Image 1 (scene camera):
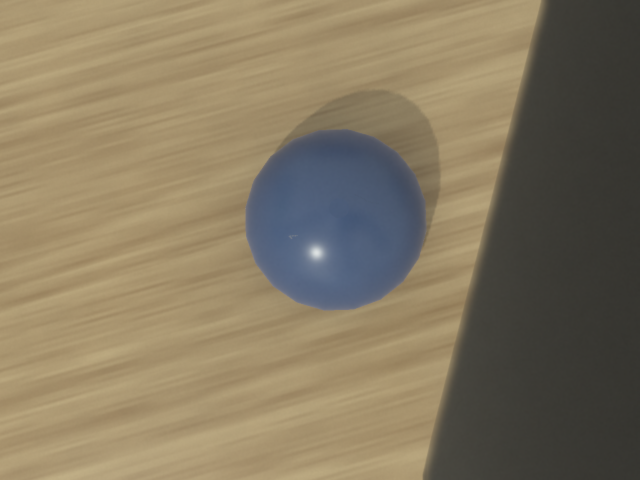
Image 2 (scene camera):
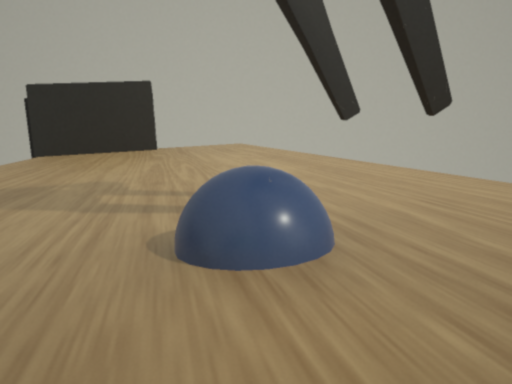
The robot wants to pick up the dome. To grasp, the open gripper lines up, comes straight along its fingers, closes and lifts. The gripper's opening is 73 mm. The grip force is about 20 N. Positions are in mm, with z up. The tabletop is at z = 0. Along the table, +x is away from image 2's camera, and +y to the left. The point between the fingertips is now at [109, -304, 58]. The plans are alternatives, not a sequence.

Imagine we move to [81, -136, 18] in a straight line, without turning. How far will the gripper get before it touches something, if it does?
About 90 mm

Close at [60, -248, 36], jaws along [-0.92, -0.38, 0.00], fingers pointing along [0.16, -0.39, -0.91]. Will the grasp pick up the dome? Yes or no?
No
